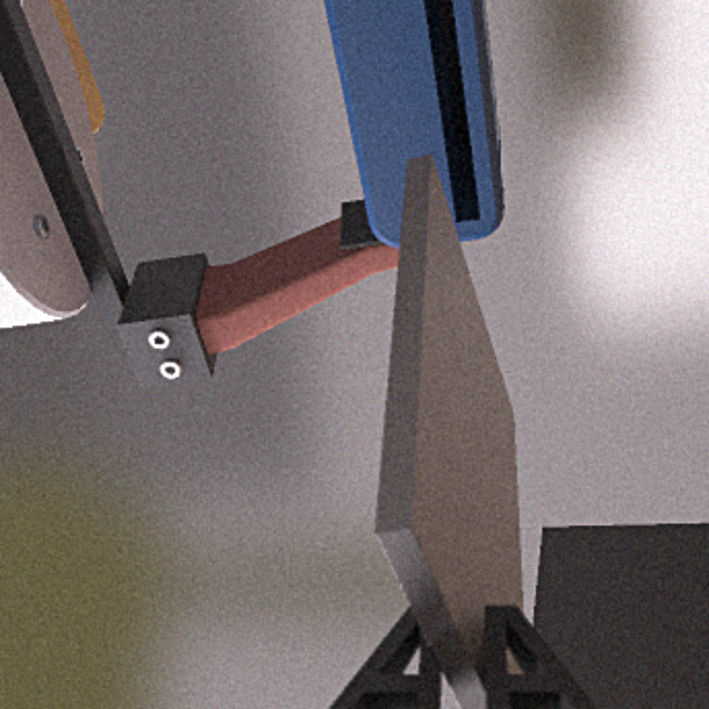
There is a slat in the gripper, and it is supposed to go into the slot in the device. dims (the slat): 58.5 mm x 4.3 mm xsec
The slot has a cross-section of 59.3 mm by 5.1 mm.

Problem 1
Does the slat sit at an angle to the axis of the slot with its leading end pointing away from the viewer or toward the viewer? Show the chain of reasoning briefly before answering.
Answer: Leading end at [465, 298]
50 mm back along its center line: [465, 483]
If it were straight, that would be at [466, 473]
The difference has a component of 11.0 px away from the viewer
At about 5.01 px/mm, that's 11.0 / 5.01 = 2.2 mm
Its rear end leans asin(2.2 / 50) = 3° that way, so its leading end points toward the viewer
Answer: toward
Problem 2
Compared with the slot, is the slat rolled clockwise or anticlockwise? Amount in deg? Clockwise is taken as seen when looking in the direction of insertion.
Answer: anticlockwise, 8 deg
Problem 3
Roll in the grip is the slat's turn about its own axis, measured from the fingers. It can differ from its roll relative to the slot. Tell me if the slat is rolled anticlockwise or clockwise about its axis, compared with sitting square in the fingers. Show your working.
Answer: Across its leading end, its midline runs from [454, 301] to [477, 296]
Square in the fingers, that would run from [454, 298] to [477, 298]
So it's rolled about 16° anticlockwise
Answer: anticlockwise
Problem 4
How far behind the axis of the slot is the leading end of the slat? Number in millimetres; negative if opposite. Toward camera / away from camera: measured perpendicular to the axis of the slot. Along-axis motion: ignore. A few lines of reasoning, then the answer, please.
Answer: Leading end at [465, 298], slot at [448, 74]
Gap along the axis ≈ 26.8 mm
Pushed straight in, it lands at [465, 230]
Its miss has a component of 154.6 px away from the viewer
Scale that way ≈ 4.93 px/mm
Offset = 154.6 / 4.93 = 31.4 mm
Answer: 31.4
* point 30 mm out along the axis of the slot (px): [446, 142]
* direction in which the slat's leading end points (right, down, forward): [0.00, -0.70, 0.71]
